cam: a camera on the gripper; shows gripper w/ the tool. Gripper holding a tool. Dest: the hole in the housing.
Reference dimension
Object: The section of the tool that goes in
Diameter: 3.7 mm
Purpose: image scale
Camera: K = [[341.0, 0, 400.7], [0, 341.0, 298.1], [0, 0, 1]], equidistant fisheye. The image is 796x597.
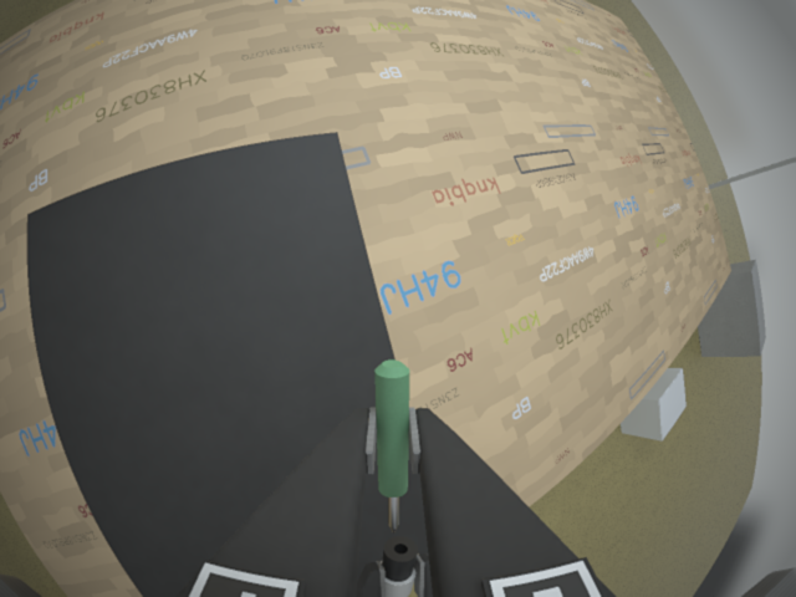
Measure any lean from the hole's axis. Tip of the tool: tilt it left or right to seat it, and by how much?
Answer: Left by 5.2°

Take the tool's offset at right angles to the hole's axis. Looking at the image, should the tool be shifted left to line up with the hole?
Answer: No

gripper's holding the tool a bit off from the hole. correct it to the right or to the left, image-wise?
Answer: to the right
